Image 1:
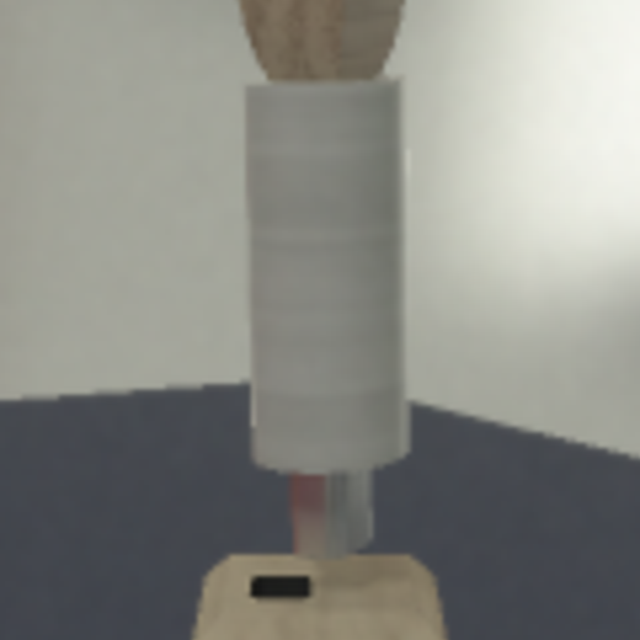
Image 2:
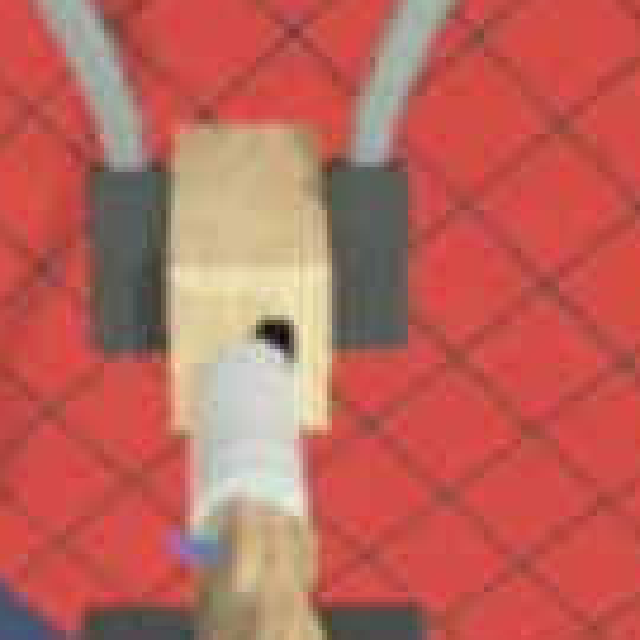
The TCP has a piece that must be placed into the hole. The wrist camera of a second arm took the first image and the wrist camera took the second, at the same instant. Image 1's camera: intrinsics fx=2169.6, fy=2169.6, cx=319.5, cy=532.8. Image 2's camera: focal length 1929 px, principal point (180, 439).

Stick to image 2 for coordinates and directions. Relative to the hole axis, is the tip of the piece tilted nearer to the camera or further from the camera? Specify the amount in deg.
further, 1 degree

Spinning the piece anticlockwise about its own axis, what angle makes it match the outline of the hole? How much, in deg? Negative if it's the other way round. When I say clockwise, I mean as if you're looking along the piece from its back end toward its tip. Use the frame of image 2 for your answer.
24

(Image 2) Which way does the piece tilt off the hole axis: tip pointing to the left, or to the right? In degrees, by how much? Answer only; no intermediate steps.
left, 1 degree
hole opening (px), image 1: (280, 587)
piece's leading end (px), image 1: (332, 548)
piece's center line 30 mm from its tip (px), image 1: (326, 132)
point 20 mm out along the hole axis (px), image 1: (279, 315)
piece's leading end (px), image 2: (240, 362)
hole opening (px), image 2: (274, 345)
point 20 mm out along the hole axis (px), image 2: (278, 441)
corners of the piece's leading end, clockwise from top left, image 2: (235, 329), (271, 343), (246, 394), (211, 381)
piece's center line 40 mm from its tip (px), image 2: (249, 567)
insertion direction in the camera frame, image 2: [0.02, -0.53, 0.85]
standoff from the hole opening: 2.8 mm
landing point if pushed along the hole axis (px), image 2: (240, 350)
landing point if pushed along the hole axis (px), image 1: (332, 585)

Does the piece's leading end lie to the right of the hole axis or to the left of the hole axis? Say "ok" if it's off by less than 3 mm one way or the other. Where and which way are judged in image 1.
right

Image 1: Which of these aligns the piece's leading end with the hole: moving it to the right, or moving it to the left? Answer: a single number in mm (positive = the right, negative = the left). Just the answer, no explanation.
-3.8

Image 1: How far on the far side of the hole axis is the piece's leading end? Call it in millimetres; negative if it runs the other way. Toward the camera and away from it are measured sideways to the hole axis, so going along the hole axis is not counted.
0.4
